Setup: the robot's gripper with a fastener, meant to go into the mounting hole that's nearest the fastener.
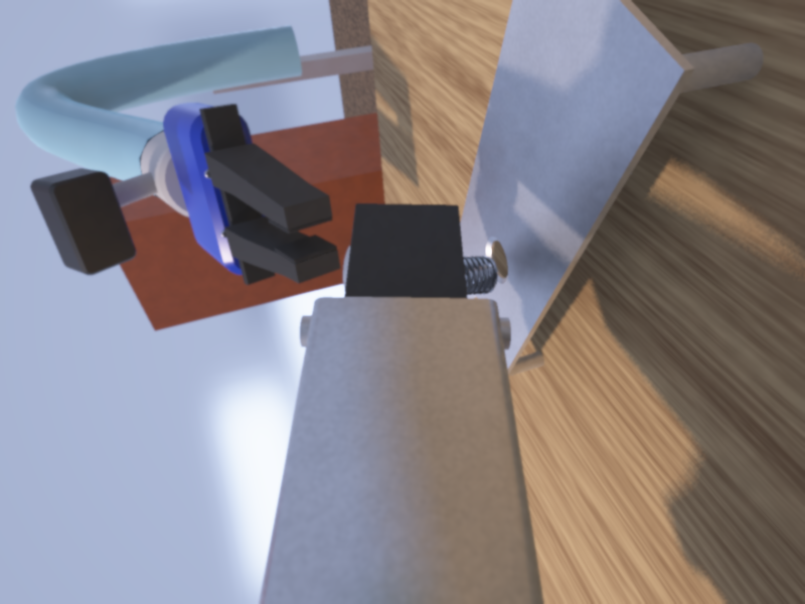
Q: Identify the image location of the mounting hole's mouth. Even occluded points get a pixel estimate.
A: (496, 260)

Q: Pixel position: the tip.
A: (487, 274)

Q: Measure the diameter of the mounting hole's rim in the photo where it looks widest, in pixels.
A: 39

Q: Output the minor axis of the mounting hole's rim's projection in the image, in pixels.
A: 15

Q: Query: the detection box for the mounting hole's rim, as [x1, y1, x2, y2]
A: [488, 241, 505, 279]

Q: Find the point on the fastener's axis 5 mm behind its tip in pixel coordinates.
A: (470, 275)

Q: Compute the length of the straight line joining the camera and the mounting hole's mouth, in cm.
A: 13.6 cm

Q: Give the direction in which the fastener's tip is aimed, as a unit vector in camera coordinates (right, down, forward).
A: [0.89, -0.06, 0.46]

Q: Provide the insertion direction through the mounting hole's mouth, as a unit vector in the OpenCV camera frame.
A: [0.94, -0.25, 0.22]

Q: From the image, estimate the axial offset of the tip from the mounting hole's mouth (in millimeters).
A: 5

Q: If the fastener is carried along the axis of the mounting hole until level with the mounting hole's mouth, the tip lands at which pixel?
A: (503, 270)

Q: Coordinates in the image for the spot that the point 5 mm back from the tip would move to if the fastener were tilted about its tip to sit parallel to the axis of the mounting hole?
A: (469, 279)

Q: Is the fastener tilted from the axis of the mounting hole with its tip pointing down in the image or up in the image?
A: Down

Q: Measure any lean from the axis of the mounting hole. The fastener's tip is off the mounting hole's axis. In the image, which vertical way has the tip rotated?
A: Down

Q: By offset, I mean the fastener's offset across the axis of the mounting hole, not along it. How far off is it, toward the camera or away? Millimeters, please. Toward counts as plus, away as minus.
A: +2 mm

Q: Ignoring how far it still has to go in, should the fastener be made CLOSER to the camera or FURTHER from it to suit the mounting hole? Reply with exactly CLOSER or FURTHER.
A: FURTHER

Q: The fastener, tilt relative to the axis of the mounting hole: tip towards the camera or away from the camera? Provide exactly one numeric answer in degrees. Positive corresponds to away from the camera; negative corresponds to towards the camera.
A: 15

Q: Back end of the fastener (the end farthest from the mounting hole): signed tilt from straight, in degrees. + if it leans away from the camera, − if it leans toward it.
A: -15°

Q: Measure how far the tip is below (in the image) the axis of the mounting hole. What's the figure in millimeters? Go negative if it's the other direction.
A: 3

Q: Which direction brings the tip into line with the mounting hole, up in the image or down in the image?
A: Up
